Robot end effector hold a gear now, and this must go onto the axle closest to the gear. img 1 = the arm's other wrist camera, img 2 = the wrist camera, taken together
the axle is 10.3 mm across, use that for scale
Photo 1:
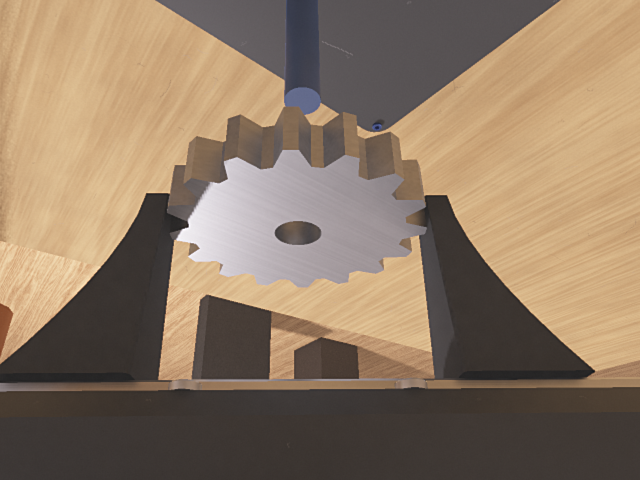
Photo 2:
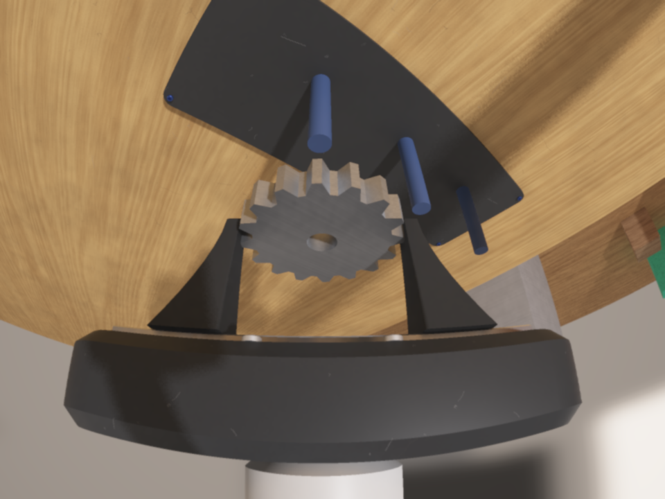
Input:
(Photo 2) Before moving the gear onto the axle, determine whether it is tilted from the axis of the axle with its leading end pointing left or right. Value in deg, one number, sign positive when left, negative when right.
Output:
0

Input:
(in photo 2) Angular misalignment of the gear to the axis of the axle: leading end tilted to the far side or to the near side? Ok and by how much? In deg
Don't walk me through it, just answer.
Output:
Far side, 1°

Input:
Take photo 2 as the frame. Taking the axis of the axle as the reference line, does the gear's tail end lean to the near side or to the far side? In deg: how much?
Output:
Near side, 1°

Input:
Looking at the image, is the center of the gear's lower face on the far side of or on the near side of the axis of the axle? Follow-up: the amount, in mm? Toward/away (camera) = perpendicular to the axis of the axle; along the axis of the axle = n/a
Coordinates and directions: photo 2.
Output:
Far side, 5.3 mm

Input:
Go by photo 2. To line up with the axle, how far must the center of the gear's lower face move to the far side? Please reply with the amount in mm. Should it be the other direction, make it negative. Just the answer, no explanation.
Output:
-5.3
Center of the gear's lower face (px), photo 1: [298, 195]
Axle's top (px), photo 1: [302, 101]
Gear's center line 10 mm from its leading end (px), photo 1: [298, 231]
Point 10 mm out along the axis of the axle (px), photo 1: [302, 128]
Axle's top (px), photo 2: [319, 143]
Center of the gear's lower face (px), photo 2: [322, 219]
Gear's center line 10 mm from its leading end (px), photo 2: [322, 241]
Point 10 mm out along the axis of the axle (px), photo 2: [319, 159]
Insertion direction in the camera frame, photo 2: [-0.02, -0.84, 0.54]
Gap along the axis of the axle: 36.4 mm
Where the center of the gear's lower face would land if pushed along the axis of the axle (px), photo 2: [322, 153]
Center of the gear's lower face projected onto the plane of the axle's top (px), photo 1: [298, 86]

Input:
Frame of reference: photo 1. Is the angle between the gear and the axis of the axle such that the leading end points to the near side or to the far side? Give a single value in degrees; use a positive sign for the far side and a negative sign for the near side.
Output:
-1
